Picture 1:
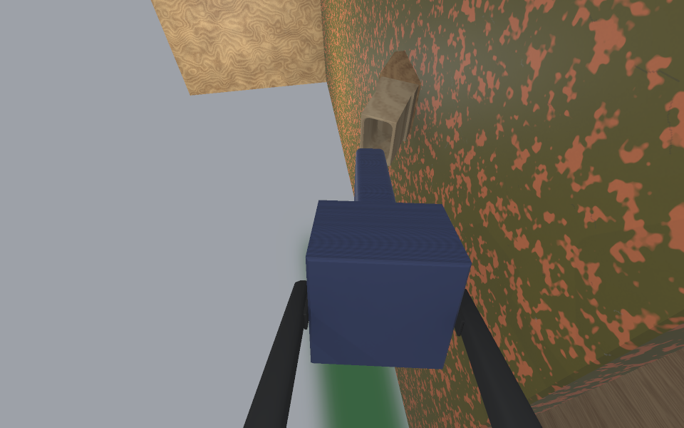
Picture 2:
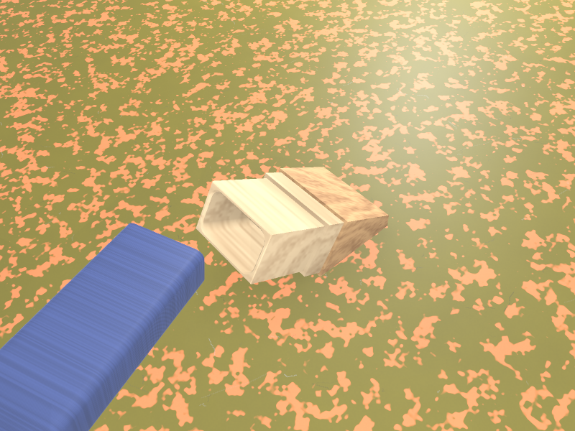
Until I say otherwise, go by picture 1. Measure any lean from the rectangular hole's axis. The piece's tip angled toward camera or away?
away
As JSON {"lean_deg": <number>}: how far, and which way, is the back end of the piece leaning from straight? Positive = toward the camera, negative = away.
{"lean_deg": 31}
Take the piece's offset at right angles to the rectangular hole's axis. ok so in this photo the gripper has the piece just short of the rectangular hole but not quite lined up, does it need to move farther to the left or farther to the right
farther to the left
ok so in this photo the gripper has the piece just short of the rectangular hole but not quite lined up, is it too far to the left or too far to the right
too far to the right
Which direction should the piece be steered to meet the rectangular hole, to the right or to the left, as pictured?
It should be steered to the left.
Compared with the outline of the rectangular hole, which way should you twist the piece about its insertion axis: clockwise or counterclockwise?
Twist it clockwise.
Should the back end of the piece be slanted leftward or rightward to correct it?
It should be slanted leftward.
